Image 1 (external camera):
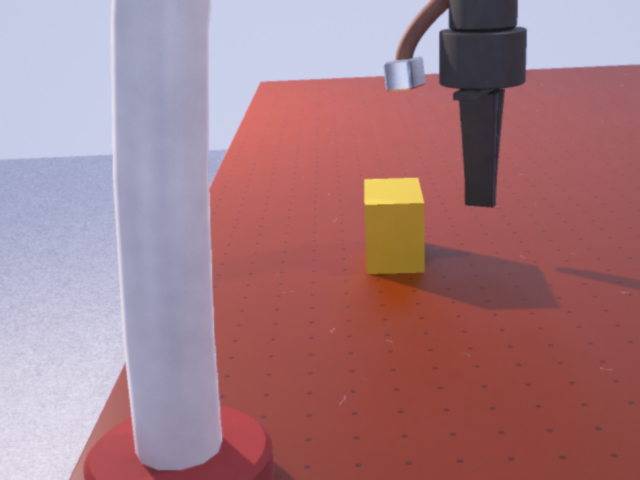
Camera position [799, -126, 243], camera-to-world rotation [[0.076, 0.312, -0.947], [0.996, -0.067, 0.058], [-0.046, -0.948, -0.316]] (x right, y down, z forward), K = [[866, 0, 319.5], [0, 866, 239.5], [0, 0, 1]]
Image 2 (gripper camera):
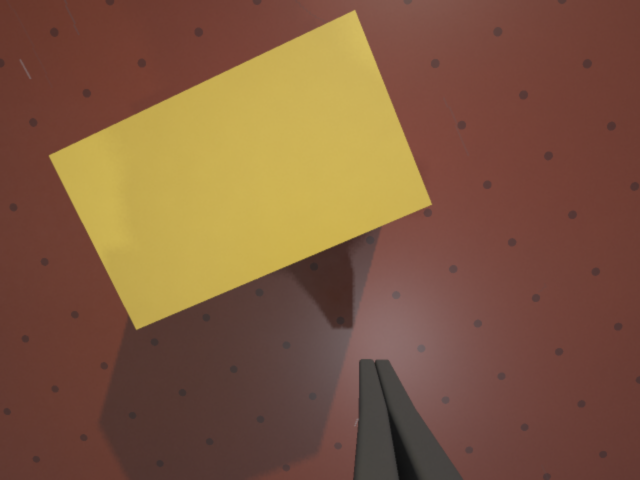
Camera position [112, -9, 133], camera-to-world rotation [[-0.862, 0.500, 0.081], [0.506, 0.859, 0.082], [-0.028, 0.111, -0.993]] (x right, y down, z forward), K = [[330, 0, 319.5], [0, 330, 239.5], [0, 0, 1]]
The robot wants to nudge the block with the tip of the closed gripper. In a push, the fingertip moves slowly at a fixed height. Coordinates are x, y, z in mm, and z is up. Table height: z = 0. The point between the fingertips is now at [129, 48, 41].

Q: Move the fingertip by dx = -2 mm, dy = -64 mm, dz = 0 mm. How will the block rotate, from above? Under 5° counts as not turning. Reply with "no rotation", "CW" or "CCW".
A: no rotation

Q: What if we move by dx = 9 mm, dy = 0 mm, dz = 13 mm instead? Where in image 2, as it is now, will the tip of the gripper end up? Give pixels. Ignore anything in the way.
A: [349, 442]

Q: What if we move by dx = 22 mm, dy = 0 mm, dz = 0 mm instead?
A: [309, 431]

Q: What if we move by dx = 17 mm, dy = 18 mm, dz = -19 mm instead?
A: [349, 429]

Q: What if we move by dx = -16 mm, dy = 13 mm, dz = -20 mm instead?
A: [424, 374]

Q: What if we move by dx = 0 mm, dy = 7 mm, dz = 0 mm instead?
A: [385, 418]

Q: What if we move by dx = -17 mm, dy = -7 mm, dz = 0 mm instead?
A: [411, 351]

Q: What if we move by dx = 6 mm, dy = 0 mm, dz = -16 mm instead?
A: [351, 379]
